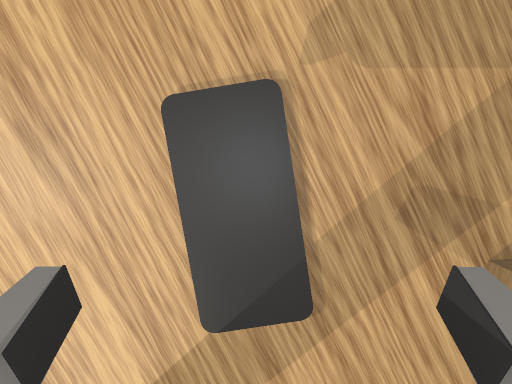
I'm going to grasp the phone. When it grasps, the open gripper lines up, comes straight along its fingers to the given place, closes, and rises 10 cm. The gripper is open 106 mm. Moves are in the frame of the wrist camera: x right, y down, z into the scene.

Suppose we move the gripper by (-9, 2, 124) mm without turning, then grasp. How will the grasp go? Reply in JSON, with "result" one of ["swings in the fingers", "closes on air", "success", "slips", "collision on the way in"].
{"result": "success"}

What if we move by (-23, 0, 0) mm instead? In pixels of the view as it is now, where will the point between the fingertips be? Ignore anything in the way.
(176, 286)

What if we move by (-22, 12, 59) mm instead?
(210, 276)

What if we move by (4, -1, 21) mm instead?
(269, 266)

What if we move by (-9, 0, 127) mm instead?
(244, 233)
